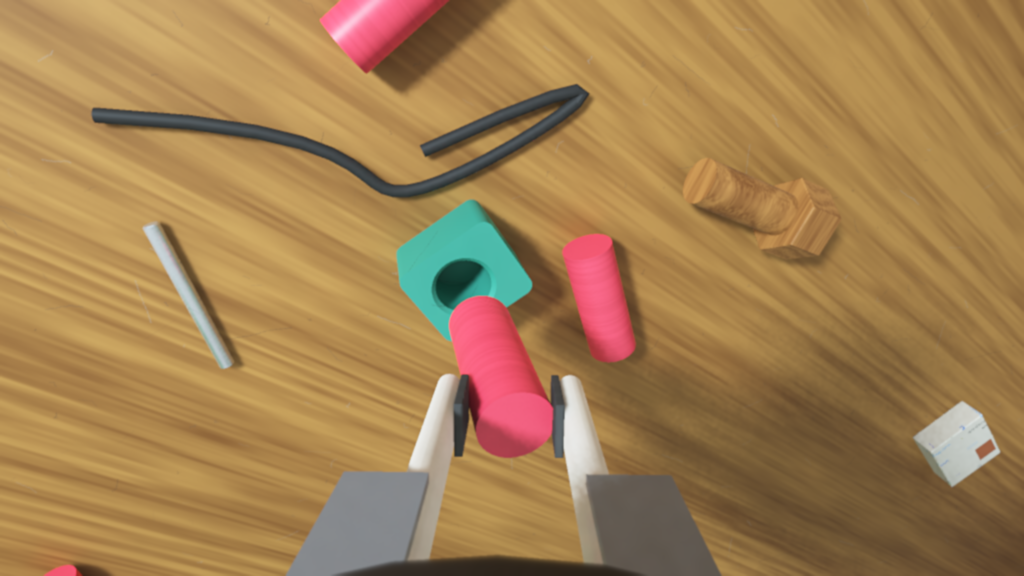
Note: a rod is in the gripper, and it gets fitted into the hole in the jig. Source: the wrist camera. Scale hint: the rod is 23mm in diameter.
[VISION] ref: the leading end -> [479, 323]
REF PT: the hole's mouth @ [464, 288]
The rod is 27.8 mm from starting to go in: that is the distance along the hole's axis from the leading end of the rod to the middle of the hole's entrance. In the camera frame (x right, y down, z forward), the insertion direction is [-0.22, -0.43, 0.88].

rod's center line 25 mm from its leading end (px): [492, 360]
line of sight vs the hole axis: 28 degrees
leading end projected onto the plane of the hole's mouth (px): [468, 290]
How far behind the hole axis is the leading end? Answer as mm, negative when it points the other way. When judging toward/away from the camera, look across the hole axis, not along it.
1.6
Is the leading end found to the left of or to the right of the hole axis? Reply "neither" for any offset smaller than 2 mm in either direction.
neither
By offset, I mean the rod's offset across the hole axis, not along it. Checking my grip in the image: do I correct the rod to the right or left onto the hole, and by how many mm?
Left, 1.2 mm
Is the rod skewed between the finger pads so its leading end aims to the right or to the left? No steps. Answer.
left
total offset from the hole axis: 2.0 mm
